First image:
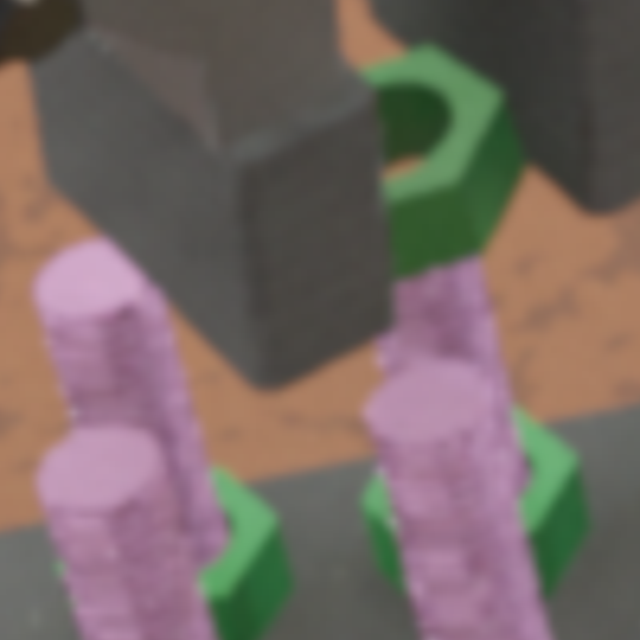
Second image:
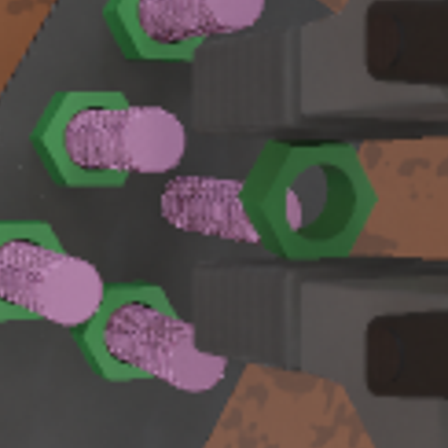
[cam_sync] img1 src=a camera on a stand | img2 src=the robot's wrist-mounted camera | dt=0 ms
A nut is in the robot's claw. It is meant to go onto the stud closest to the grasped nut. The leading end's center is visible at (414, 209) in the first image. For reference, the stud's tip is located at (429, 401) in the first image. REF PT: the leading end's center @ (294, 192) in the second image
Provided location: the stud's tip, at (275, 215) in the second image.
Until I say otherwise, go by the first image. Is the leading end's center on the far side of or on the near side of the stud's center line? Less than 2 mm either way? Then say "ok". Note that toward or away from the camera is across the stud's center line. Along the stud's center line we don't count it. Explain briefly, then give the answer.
The first image: leading end at (414, 209), stud at (429, 401)
The second image: leading end at (294, 192), stud at (275, 215)
Let g be the gap along the axis, d the offset away from the first image's camera, and s the offset to the right in the first image
s ≈ 1.7 mm
In the first image it looks 11.7 mm out along the axis: 0.76 g + 0.65 d = 11.7
In the second image it looks 1.7 mm out along the axis: 0.44 g - 0.86 d + 0.27 s = 1.7
Solving: g = 11.6 mm, d = 4.5 mm
Final answer: far side
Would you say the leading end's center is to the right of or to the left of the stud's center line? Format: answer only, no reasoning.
right
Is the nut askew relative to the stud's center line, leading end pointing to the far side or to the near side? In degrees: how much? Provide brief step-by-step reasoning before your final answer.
If it were straight, the nut would be seen about 52° from end-on
It's seen about 49° from end-on
Its tail end leans 52 - 49 = 3° to the near side, so its leading end points to the far side
Final answer: 3° to the far side
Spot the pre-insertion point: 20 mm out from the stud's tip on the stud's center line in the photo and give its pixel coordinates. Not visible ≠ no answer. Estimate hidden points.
(371, 153)
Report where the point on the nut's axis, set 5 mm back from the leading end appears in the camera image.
(392, 151)
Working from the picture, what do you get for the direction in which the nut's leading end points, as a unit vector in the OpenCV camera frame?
[0.17, 0.76, 0.63]
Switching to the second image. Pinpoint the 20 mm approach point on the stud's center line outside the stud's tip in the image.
(353, 227)
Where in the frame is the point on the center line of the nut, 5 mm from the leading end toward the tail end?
(313, 199)
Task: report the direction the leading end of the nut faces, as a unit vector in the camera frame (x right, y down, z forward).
[-0.47, -0.17, 0.87]
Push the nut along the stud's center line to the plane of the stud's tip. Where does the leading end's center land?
(252, 188)
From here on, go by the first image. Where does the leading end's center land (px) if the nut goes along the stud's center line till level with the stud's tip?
(446, 349)
